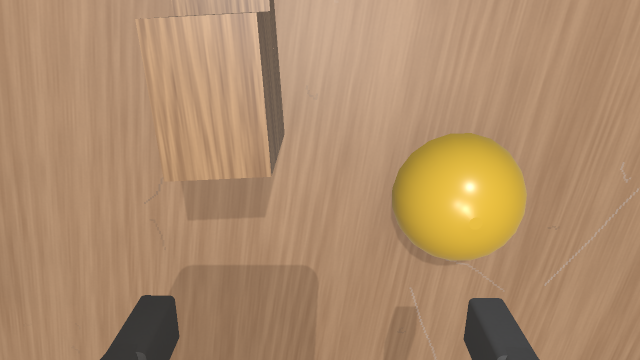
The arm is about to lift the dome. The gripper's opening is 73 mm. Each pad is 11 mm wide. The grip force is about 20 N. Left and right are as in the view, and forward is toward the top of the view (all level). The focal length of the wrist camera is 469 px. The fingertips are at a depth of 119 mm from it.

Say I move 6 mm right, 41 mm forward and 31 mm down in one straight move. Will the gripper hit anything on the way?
Yes.

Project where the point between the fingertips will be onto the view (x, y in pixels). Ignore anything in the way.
(341, 130)

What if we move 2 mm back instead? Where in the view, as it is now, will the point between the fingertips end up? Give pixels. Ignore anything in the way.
(320, 324)

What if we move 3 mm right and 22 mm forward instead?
(336, 240)
